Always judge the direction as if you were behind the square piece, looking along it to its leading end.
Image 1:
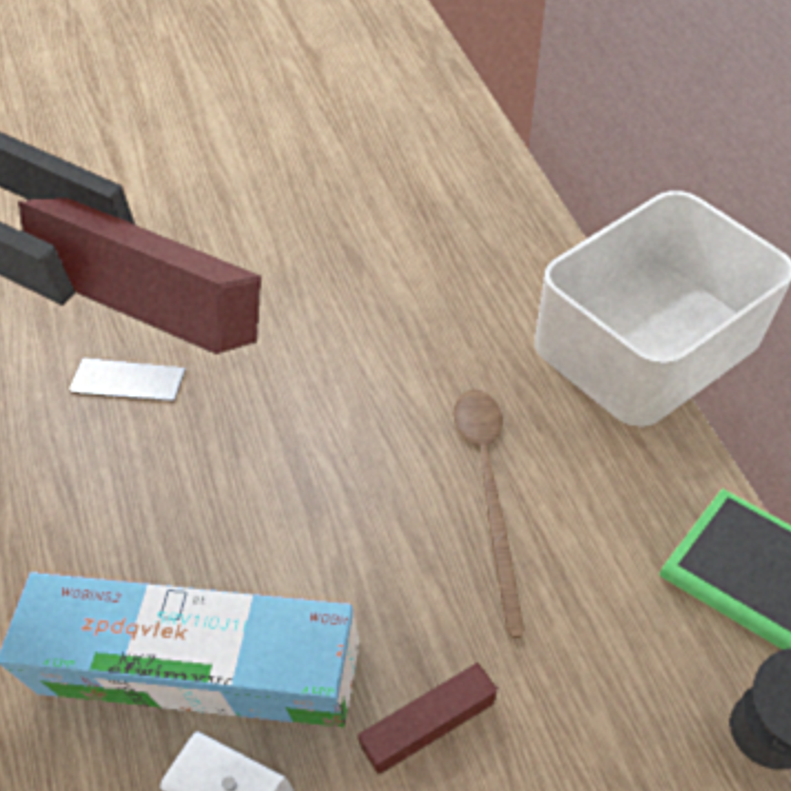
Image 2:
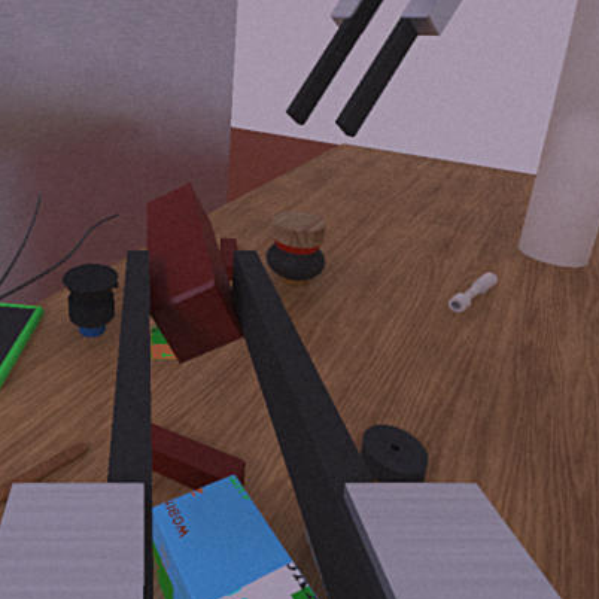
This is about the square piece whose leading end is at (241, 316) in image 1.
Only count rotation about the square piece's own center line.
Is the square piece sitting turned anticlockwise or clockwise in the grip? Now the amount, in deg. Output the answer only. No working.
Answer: 27.5° anticlockwise
